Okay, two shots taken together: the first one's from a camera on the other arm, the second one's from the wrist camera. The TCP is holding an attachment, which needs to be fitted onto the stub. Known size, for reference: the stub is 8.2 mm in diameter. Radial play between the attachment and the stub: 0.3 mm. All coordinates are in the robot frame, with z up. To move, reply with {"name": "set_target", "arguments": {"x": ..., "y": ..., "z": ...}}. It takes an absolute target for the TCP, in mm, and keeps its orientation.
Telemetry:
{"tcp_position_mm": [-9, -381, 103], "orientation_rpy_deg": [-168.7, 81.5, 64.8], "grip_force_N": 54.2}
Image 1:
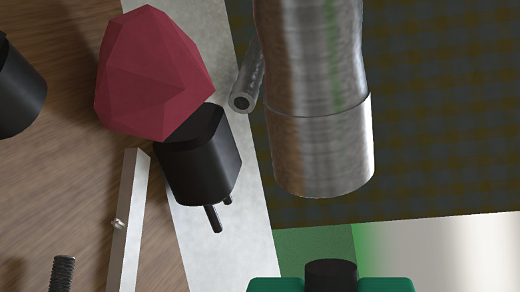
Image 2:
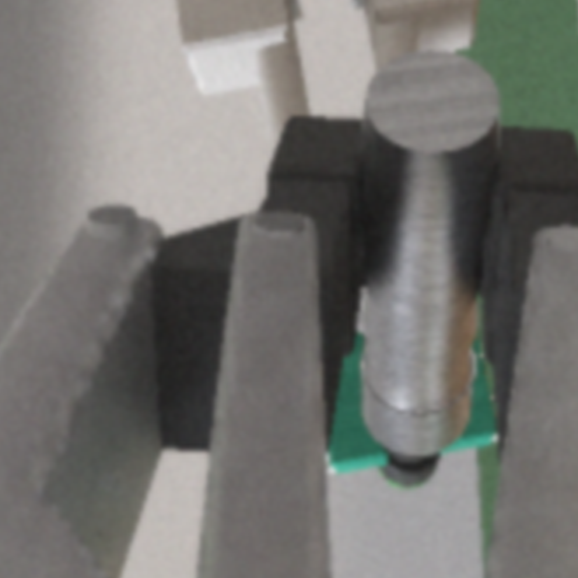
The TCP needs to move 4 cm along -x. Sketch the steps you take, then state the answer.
Now at [-9, -381, 103]
Move by [-40, 0, 0]
x: -9 - 40 = -49
y: -381 + 0 = -381
z: 103 + 0 = 103
So: {"name": "set_target", "arguments": {"x": -49, "y": -381, "z": 103}}
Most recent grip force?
54.2 N
